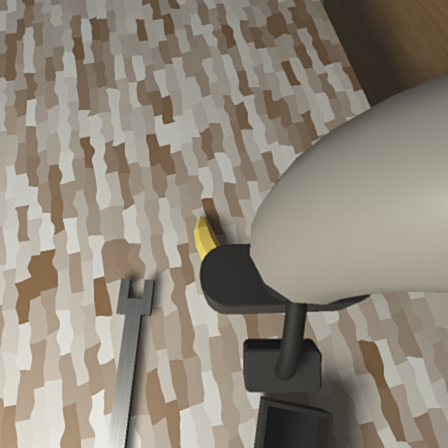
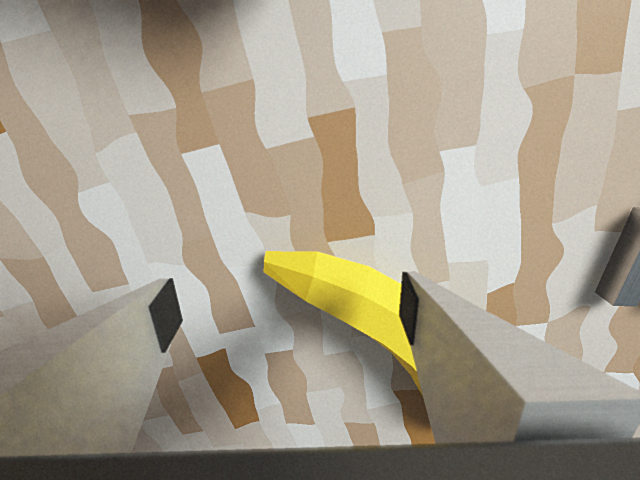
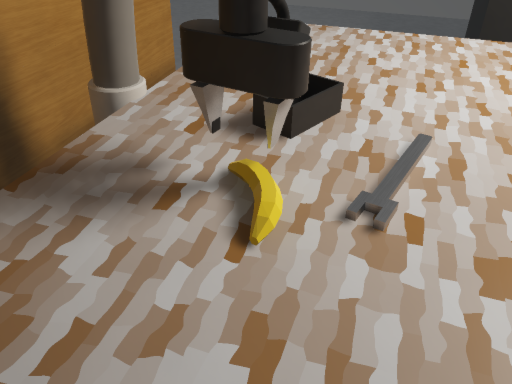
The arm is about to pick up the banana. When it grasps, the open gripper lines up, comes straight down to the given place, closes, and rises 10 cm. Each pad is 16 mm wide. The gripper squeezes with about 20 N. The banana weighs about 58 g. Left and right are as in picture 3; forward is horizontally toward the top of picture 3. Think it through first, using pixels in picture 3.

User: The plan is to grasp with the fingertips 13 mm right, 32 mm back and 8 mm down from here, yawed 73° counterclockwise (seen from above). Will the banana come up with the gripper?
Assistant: Open fingertips: [230, 169] and [276, 147]
Their height above the table: 34 mm
Way in: clear.
Between the pads: nothing. They close 9 mm short of it.
Answer: No
